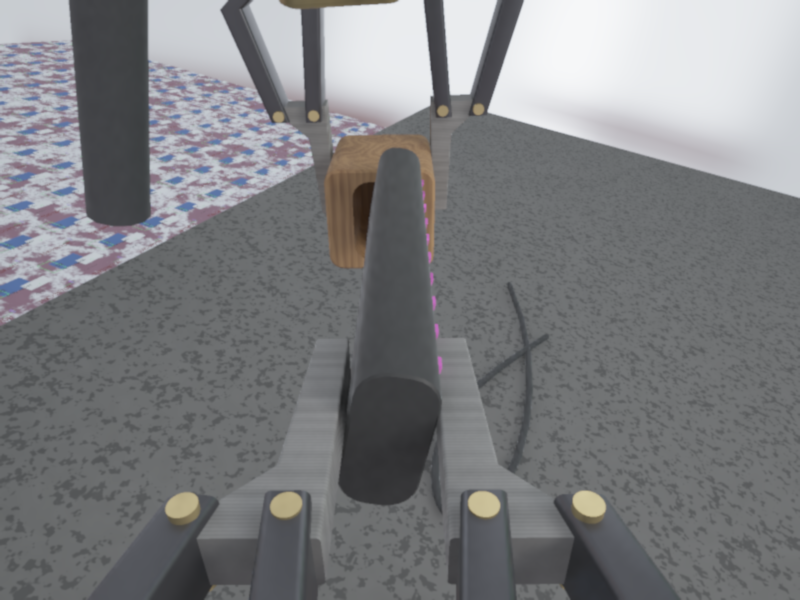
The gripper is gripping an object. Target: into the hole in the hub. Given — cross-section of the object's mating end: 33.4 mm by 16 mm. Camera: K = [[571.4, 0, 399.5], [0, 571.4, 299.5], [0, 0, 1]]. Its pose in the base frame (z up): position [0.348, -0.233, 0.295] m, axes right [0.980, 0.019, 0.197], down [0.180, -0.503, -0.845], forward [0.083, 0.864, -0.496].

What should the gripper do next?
Roll the object 11.1° counterclockwise, as seen from its back end. Move the object 7 mm left and 16 mm away from the camera. Then slide it straight in.
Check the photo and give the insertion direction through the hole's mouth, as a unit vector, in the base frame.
[-0.02, 1.00, 0.00]
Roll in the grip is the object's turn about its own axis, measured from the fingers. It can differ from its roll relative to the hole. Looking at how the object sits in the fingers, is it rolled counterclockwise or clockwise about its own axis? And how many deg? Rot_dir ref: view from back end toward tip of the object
clockwise, 11.1°
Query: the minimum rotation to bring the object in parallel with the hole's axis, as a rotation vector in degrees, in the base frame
[0, 0, 0]
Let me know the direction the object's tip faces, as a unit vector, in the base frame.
[-0.02, 1.00, 0.01]
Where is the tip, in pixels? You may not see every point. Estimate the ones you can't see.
(394, 189)
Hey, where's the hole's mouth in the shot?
(374, 222)
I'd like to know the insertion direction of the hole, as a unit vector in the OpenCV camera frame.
[0.00, -0.51, 0.86]
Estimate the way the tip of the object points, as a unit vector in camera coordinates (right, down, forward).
[0.00, -0.51, 0.86]
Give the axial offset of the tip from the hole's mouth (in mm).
2 mm
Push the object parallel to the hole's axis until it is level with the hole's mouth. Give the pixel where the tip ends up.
(394, 187)
